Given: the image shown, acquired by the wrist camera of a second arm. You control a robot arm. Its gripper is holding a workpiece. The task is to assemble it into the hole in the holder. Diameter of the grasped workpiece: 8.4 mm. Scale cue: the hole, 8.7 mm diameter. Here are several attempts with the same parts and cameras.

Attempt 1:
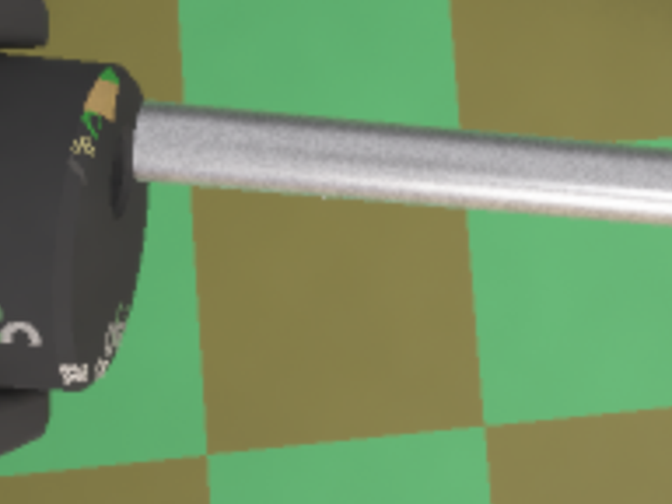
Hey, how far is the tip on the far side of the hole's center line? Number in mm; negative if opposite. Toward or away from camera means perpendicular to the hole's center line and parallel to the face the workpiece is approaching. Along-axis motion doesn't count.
-8

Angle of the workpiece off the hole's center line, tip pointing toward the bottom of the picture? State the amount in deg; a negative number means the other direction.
0

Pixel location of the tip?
(142,140)

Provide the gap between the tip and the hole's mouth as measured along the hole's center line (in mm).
3 mm

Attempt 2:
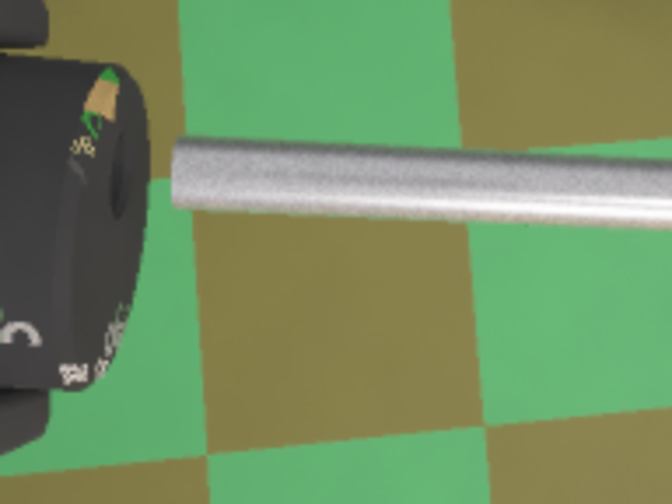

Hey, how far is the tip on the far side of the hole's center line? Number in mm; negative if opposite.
2

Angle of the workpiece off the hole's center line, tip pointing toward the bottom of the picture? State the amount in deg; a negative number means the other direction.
2

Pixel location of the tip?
(178,171)

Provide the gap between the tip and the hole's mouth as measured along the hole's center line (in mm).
5 mm

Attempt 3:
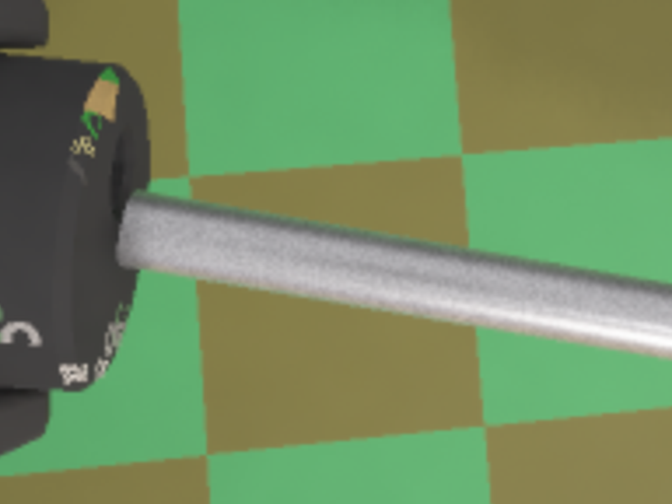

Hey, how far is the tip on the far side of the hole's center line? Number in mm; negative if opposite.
0

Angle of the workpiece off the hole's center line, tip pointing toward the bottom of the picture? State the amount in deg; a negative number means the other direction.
-5

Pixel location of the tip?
(129,227)

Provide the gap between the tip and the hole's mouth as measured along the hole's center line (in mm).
1 mm
